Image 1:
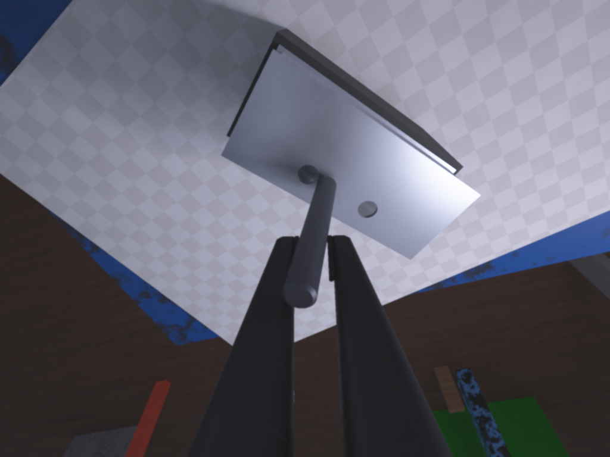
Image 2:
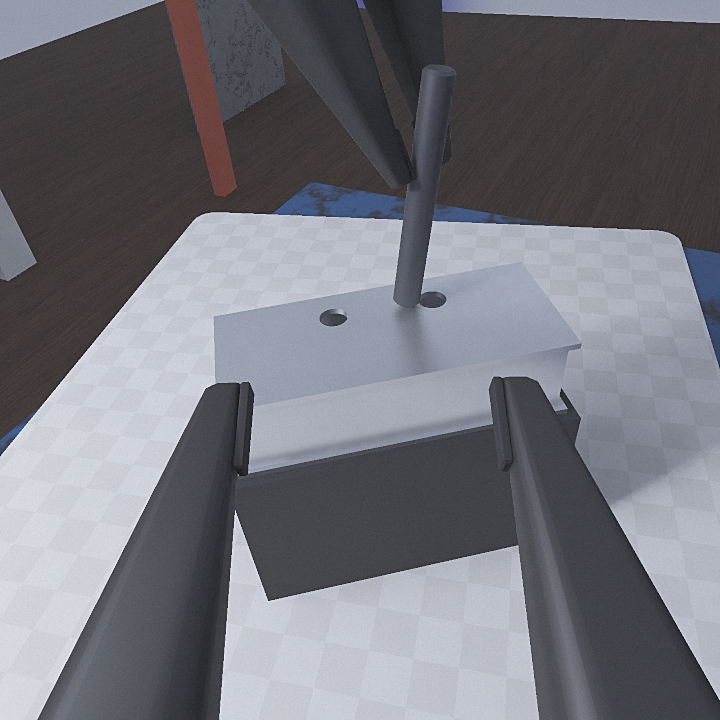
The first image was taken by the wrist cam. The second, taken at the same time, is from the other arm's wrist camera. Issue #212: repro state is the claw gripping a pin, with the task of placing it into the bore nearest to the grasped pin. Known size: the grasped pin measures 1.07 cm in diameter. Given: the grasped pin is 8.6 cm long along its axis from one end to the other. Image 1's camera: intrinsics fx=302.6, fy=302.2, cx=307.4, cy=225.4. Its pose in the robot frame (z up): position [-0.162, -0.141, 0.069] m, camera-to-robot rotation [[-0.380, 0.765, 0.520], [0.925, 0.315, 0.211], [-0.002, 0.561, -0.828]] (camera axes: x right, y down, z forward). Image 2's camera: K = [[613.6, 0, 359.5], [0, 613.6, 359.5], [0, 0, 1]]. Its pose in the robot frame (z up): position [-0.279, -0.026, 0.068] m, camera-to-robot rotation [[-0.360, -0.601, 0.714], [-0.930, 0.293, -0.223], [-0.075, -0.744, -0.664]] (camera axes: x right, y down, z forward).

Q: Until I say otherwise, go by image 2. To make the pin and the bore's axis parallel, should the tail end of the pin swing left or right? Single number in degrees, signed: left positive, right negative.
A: 8

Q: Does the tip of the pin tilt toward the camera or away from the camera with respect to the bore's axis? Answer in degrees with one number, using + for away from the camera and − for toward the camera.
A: -4

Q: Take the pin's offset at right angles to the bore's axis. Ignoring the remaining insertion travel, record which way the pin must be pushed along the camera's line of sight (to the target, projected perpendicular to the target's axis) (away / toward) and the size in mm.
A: Away, 4.1 mm

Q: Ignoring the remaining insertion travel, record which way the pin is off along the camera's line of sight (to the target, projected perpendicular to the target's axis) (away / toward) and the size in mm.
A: Toward, 4.1 mm

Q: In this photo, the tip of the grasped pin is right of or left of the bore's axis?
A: left
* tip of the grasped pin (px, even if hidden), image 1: (326, 185)
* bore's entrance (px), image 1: (308, 174)
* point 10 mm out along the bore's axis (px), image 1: (308, 183)
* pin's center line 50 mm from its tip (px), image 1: (314, 233)
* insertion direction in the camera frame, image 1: [0.00, -0.56, 0.83]
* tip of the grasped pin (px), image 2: (406, 301)
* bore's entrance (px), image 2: (432, 299)
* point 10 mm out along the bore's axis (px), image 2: (432, 278)
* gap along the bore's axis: 2.4 mm
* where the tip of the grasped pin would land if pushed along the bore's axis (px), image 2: (406, 306)
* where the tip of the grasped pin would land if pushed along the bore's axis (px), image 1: (326, 183)
